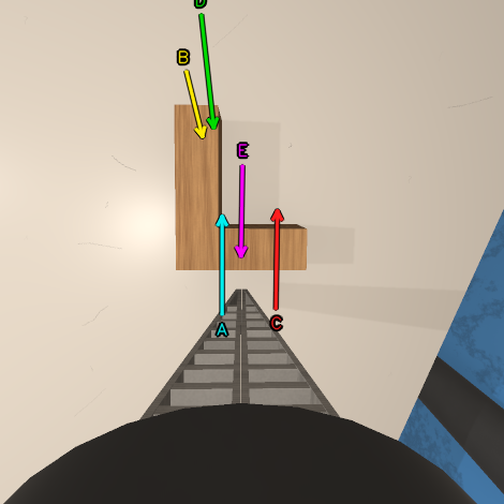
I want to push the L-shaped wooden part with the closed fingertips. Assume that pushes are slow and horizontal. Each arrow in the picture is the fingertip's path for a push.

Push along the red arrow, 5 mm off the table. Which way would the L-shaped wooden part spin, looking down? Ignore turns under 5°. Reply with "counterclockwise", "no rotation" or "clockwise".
counterclockwise
